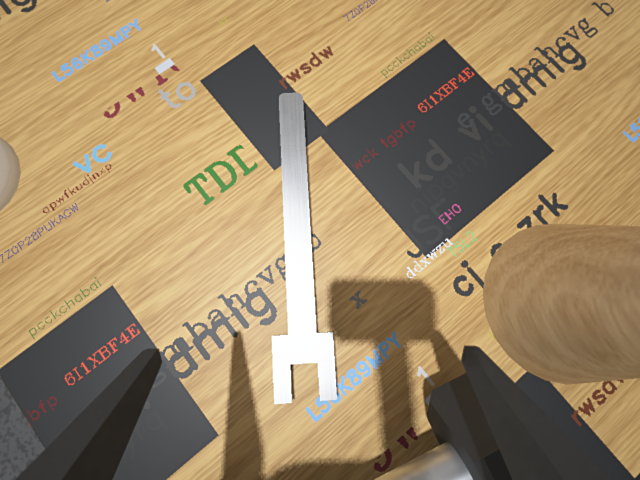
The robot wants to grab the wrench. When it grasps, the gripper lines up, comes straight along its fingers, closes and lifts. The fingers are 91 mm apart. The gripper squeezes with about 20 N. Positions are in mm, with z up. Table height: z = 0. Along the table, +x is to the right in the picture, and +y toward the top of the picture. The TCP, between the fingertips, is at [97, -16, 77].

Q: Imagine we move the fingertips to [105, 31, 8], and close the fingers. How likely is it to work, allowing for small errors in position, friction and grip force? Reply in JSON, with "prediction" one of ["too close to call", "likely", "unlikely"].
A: {"prediction": "too close to call"}
